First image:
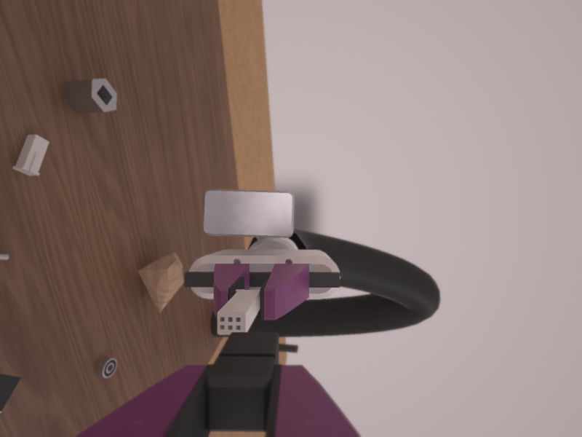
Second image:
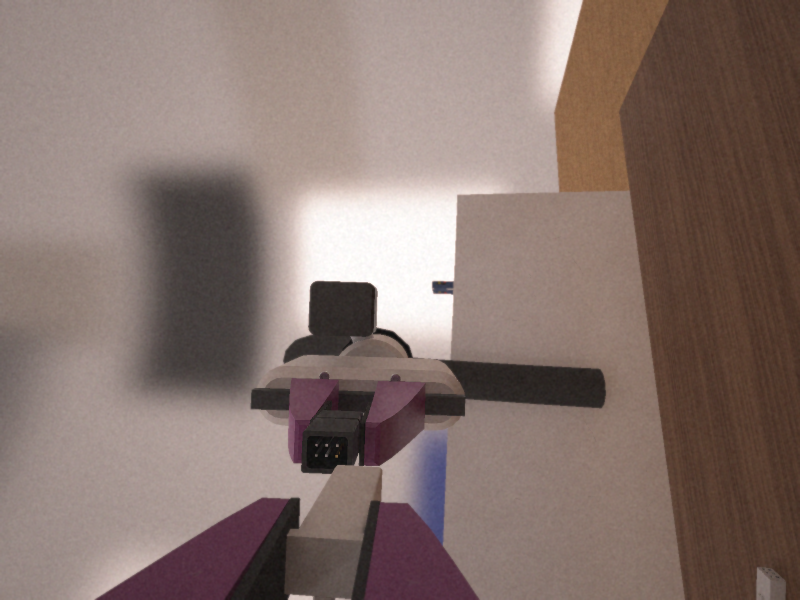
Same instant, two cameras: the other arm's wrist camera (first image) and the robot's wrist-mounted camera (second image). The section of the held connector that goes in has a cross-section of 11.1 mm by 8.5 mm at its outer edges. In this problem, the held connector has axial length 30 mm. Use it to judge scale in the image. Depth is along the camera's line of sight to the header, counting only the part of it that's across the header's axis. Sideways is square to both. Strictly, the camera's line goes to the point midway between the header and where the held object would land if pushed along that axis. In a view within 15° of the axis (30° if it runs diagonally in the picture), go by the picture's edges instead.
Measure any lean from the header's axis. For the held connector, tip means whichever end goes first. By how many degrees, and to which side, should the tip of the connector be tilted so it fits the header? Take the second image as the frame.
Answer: 3° to the left
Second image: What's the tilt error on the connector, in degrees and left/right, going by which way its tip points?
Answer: 3° right
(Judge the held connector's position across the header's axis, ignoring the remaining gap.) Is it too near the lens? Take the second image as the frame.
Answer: Yes
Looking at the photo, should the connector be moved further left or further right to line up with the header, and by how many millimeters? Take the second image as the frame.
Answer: Further left, 11 mm
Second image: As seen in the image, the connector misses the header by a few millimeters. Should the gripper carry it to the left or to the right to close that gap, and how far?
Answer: To the left, 11 mm
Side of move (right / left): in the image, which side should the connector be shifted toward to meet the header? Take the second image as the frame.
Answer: Left
